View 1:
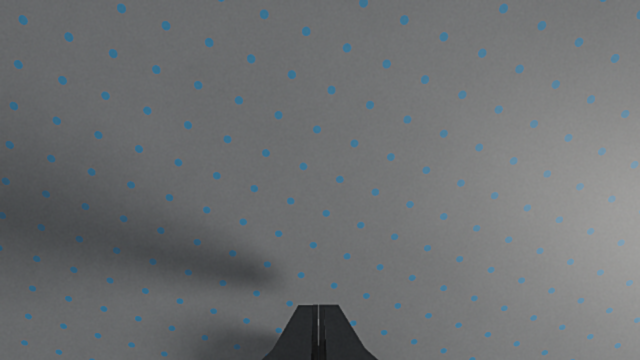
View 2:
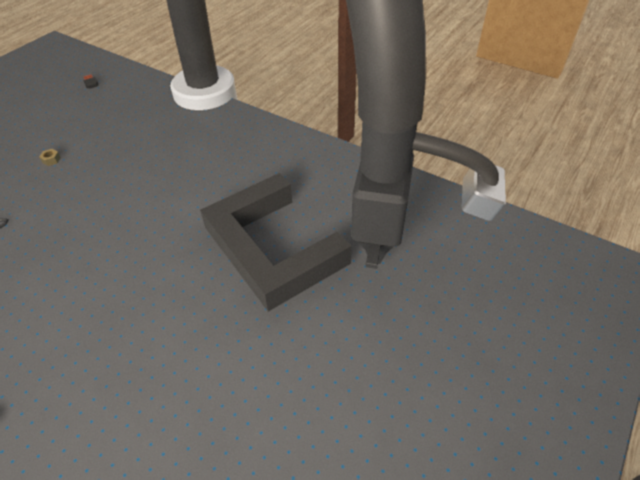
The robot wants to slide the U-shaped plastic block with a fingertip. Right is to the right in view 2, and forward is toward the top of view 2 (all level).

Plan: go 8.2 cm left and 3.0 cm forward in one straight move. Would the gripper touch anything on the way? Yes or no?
Yes
